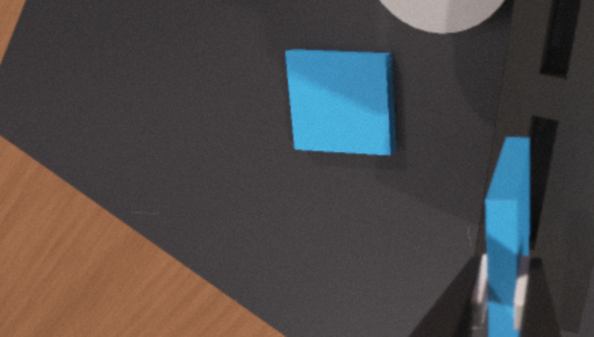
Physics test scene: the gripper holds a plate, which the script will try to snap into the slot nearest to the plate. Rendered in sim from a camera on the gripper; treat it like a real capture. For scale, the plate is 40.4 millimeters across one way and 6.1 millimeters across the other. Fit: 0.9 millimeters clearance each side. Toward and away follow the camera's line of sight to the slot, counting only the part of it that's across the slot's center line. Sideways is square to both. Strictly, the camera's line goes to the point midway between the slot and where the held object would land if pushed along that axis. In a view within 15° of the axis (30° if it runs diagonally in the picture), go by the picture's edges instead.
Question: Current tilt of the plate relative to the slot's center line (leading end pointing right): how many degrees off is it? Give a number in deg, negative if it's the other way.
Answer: -7
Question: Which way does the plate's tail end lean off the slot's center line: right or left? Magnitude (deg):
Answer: right, 7°
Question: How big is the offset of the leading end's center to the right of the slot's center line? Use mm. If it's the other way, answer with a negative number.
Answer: -0.8
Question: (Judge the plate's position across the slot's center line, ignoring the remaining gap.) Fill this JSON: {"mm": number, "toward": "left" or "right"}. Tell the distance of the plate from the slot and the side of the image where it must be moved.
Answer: {"mm": 0.8, "toward": "right"}
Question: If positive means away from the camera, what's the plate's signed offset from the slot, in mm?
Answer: +1.0 mm
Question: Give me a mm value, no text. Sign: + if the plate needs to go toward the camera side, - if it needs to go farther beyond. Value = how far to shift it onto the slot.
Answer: 1.0
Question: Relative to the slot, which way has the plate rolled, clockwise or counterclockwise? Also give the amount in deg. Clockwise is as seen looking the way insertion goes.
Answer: counterclockwise, 9°
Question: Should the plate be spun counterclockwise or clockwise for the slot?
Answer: Clockwise
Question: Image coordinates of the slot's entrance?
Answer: (532, 185)
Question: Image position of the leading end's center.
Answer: (518, 208)
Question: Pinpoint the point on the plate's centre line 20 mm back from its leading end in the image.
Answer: (511, 242)
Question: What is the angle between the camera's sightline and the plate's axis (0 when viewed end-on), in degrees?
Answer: 25°
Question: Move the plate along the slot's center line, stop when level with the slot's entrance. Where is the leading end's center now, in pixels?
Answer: (529, 187)
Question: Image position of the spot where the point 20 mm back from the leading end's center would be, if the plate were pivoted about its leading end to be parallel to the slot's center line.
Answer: (502, 238)
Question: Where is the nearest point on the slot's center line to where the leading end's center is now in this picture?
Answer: (521, 206)
